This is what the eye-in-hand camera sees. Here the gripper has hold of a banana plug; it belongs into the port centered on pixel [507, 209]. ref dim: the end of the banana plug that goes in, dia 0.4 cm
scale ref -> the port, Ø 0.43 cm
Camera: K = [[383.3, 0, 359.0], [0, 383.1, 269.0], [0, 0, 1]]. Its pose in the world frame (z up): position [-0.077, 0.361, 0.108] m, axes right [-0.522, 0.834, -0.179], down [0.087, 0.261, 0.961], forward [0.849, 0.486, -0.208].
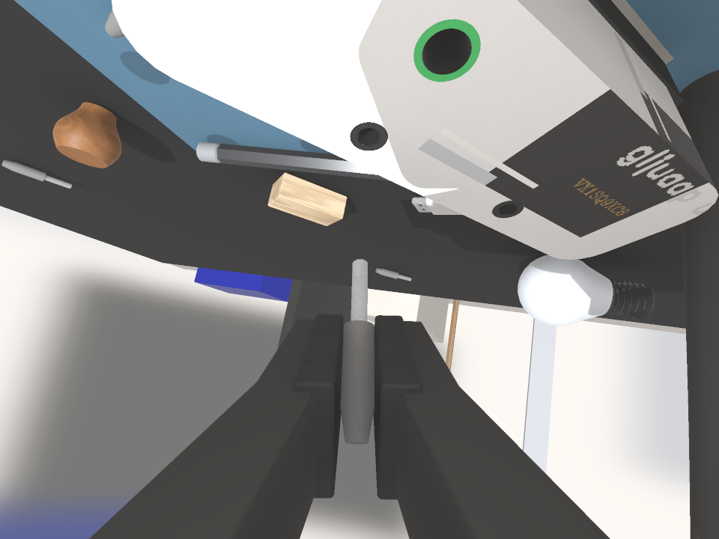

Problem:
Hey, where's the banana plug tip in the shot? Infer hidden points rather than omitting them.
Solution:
[360, 261]
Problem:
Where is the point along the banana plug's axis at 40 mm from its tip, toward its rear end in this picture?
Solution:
[357, 424]
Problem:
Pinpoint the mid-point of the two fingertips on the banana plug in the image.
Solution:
[358, 357]
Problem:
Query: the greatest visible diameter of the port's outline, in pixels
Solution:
20 px
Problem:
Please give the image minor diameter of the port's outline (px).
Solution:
10 px
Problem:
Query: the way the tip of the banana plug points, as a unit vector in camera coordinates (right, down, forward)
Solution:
[0.02, -0.86, 0.50]
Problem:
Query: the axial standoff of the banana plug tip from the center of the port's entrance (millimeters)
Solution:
5.9 mm
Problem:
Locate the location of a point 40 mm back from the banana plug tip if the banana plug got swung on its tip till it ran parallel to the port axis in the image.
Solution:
[356, 426]
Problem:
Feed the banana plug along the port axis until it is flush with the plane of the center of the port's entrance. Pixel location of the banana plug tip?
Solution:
[360, 242]
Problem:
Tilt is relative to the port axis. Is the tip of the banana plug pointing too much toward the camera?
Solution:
No
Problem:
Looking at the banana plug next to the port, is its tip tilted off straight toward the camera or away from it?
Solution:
Its tip is tilted off away from the camera.
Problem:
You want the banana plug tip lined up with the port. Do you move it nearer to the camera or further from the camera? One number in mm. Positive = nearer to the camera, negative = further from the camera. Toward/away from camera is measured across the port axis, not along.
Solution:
9.2
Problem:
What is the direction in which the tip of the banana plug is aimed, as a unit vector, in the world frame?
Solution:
[0.34, 0.03, -0.94]
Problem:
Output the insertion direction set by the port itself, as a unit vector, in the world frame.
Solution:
[0.29, 0.00, -0.96]
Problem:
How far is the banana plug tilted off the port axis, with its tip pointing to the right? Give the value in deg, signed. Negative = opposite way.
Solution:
-1
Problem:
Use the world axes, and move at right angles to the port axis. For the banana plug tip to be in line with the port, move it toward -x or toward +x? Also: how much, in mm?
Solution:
-x, 30.7 mm
